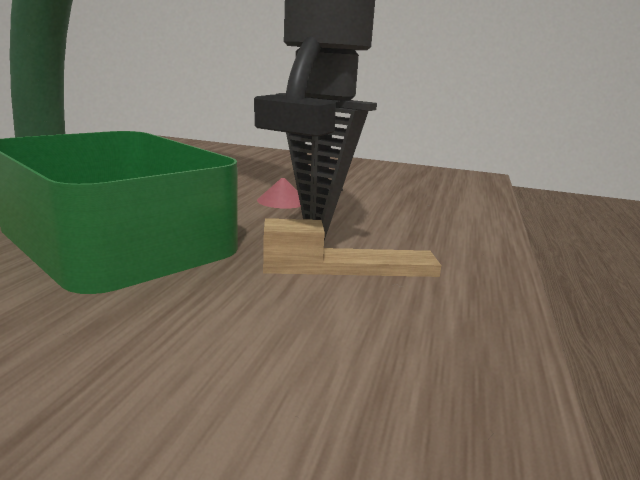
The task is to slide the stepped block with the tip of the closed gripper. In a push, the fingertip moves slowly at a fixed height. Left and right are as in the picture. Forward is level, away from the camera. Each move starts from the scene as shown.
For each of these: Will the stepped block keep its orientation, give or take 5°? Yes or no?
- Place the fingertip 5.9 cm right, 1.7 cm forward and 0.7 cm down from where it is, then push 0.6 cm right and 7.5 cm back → No
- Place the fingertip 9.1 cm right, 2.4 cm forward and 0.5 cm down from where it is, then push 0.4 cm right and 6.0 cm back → No
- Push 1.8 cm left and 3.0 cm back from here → No
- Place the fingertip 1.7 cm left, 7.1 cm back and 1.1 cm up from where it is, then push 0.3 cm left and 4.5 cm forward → No
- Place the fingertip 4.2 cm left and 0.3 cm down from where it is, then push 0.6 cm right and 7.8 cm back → No
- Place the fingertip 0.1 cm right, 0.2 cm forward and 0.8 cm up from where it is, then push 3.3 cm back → No
